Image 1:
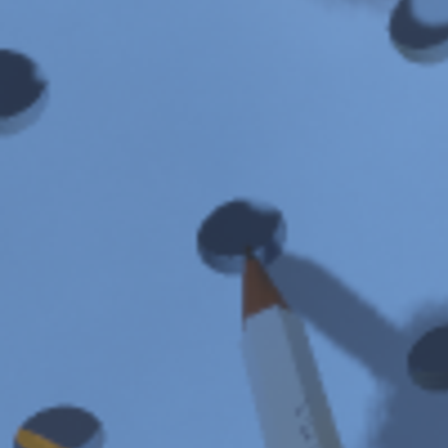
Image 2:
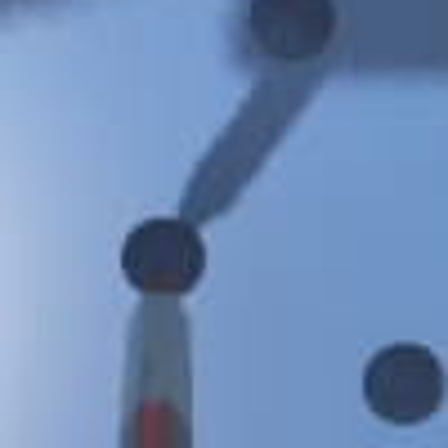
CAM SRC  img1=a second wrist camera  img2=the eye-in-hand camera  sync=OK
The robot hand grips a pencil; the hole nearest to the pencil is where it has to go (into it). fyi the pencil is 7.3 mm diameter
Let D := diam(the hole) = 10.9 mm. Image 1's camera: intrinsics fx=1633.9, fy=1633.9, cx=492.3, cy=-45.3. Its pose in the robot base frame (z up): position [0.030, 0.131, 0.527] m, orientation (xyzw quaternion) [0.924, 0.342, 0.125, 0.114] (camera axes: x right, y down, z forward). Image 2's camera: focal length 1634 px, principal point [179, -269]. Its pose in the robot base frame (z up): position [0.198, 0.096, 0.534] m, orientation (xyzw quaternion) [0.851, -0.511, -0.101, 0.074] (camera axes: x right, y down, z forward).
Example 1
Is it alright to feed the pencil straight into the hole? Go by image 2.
Yes. It's lined up and straight, so push it straight in.
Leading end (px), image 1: [246, 246]
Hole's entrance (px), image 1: [242, 237]
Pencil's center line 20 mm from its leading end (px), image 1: [276, 353]
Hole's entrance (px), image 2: [163, 258]
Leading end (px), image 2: [160, 265]
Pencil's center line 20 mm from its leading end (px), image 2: [158, 333]
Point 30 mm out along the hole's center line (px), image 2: [159, 363]
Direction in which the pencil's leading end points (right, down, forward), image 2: [0.00, -0.06, 1.00]
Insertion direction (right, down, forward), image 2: [0.01, -0.06, 1.00]
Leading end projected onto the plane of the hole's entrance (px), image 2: [161, 257]
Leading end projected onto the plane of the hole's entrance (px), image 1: [243, 235]
